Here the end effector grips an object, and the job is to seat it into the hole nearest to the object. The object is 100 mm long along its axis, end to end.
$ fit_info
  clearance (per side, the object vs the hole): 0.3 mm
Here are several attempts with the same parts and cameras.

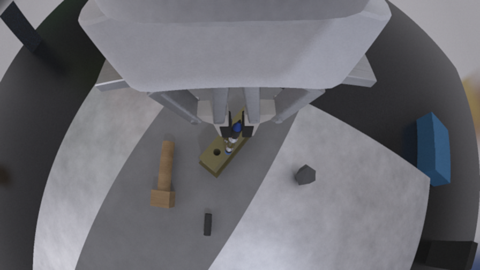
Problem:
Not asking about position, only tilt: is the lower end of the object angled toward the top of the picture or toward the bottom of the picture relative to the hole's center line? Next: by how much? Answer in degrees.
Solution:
0°

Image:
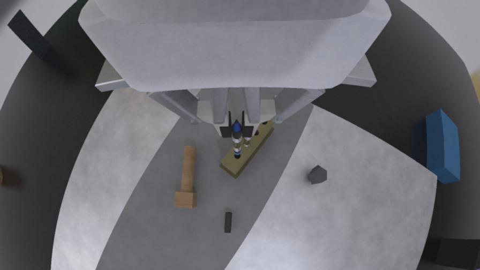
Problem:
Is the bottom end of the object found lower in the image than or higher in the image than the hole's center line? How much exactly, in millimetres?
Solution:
0 mm
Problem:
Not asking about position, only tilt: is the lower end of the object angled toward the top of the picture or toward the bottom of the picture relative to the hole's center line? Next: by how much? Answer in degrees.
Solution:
0°

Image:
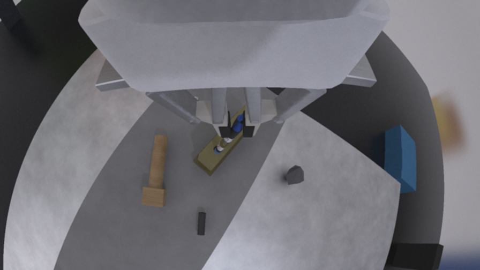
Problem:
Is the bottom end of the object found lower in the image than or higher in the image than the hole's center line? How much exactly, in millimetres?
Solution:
2 mm lower
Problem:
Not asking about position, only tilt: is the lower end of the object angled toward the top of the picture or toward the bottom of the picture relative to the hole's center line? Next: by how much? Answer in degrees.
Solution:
1° up
